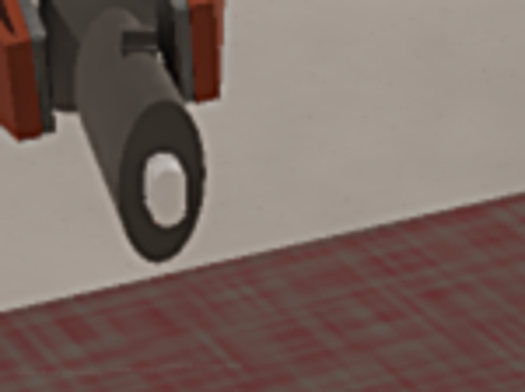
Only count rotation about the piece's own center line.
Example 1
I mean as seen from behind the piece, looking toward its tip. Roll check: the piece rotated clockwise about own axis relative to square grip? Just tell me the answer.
no

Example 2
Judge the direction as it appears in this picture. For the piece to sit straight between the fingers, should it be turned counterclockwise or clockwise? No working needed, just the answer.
counterclockwise
